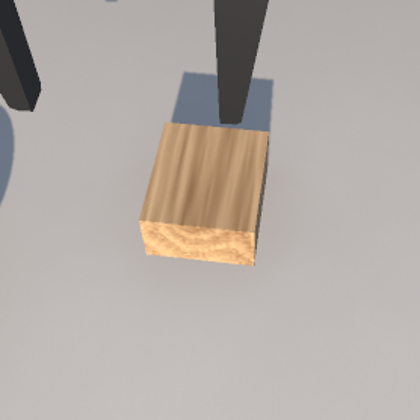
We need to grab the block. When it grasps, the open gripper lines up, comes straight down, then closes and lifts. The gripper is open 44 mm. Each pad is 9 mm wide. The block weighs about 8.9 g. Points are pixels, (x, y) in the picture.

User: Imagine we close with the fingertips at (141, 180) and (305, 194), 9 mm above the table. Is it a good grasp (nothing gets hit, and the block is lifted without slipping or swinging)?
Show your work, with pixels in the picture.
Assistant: Way in: clear.
The fingers overlap it by 7 mm from their tips.
Width at the pads: 28 mm
Once gripped, the pads press on it head-on.
Weight: about 8.9 g
Center of mass: (208, 192), 1 mm horizontally from the middle of where it's gripped
The pads can hold that.
Answer: Yes.
